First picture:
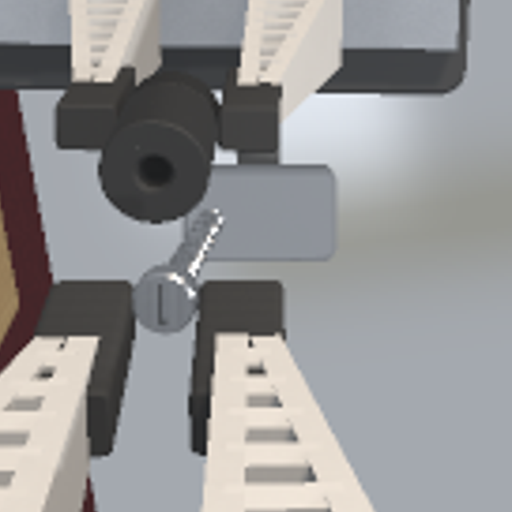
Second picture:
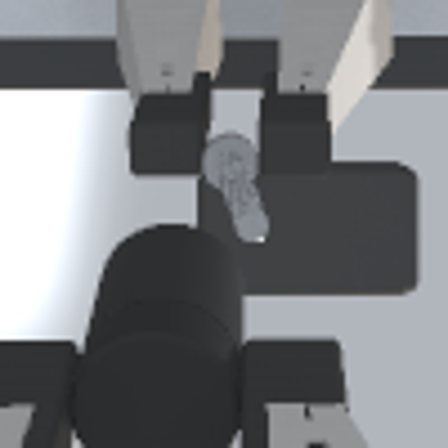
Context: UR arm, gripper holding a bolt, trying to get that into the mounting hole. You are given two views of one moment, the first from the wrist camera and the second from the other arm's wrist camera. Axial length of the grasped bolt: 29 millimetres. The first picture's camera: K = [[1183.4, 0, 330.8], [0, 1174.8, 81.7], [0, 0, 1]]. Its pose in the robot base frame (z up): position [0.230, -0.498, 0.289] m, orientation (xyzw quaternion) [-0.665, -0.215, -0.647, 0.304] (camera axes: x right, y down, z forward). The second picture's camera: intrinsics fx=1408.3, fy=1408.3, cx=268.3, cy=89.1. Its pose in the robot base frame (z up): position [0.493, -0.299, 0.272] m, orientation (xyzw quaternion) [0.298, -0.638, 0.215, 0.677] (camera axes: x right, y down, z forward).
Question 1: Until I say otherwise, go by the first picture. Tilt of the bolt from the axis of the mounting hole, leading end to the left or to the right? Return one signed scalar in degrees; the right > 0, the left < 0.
7
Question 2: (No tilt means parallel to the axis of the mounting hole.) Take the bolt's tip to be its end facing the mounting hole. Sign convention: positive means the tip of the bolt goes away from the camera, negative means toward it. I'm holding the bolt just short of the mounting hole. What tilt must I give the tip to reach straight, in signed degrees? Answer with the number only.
-2
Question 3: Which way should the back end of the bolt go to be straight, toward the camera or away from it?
Away from the camera, by 2°.
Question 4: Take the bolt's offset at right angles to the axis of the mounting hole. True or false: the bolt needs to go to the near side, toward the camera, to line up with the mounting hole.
True
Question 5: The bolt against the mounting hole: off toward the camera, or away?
away
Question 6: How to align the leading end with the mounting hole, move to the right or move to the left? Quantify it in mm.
left, 10 mm
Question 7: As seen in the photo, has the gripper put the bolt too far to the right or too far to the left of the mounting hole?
It has put it too far to the right.
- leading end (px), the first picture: (211, 221)
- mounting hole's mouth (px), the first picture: (153, 173)
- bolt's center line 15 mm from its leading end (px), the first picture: (188, 260)
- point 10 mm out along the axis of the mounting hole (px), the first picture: (144, 199)
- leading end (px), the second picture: (252, 227)
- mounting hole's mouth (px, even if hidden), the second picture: (172, 288)
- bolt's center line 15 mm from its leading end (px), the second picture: (239, 189)
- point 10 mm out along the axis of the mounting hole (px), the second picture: (177, 252)
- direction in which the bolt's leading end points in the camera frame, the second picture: [0.12, 0.23, -0.97]
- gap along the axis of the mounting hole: 9 mm
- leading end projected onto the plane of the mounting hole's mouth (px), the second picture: (251, 257)
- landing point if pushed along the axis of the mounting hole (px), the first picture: (215, 197)
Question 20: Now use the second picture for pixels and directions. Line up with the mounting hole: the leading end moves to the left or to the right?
left
